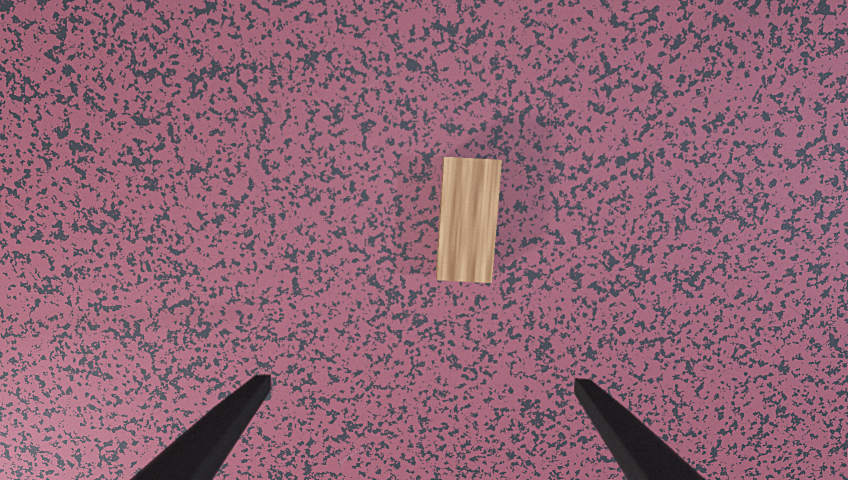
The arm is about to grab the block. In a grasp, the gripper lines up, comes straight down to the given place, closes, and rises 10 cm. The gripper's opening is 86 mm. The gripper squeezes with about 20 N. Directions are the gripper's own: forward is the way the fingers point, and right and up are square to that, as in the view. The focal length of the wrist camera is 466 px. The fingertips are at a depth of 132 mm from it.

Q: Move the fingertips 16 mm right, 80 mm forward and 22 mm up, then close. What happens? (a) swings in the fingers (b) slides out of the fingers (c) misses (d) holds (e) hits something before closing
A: d

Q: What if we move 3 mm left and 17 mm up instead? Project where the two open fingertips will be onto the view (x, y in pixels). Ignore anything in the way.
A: [257, 325] and [567, 328]

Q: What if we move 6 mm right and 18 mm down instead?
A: [296, 440] and [592, 444]

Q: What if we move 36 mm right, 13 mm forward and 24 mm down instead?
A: [400, 434] and [669, 437]

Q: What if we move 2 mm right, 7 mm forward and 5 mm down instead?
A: [287, 384] and [573, 387]

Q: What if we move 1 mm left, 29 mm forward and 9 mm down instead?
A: [297, 366] and [544, 369]

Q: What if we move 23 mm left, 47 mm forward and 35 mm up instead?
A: [247, 232] and [479, 235]

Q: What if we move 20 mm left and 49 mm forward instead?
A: [261, 321] and [483, 323]
